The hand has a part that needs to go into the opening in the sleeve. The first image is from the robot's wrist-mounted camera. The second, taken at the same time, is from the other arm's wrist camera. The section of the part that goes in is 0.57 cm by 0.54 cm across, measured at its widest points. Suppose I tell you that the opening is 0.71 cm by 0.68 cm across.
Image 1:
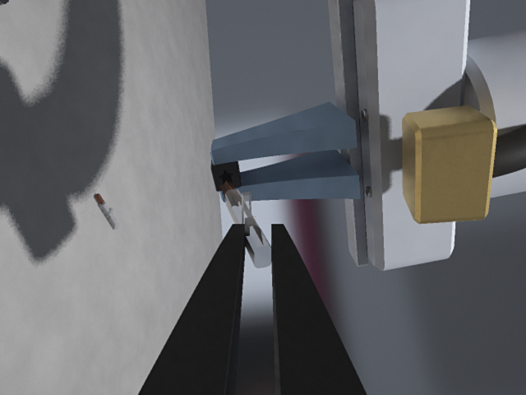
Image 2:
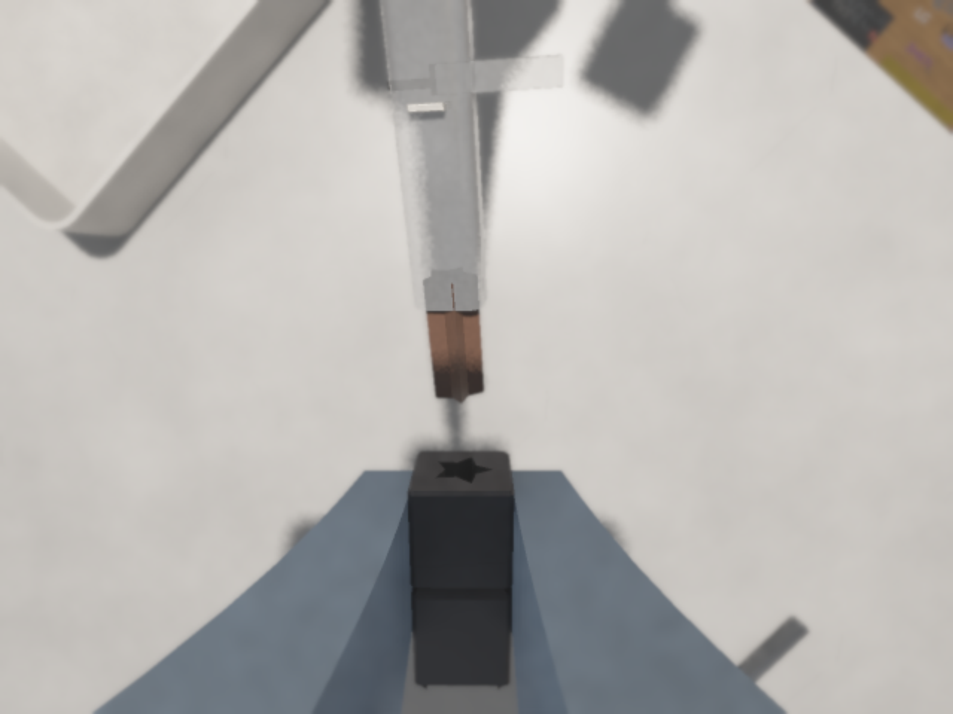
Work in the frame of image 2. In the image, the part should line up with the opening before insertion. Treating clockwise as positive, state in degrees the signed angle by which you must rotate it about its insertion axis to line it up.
-10°
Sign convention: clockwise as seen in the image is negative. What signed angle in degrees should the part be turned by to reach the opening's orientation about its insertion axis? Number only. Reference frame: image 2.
10
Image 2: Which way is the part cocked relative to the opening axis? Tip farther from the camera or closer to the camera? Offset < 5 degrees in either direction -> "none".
Farther
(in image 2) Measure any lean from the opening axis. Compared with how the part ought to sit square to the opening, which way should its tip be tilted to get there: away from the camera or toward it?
Toward it
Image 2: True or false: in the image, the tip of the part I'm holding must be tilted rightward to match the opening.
False
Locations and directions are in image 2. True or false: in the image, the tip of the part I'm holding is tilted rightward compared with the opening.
True
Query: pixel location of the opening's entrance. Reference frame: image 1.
(226, 177)
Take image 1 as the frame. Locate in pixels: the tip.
(226, 186)
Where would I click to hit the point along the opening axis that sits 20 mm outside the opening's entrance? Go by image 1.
(227, 196)
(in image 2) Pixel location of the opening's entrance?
(462, 469)
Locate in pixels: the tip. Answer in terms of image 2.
(459, 392)
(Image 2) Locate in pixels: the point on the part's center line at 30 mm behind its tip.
(435, 109)
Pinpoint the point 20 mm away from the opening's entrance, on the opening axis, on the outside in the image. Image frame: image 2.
(460, 303)
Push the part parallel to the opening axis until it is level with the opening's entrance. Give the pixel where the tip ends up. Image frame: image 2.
(459, 468)
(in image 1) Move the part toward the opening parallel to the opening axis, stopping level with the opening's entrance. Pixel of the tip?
(226, 178)
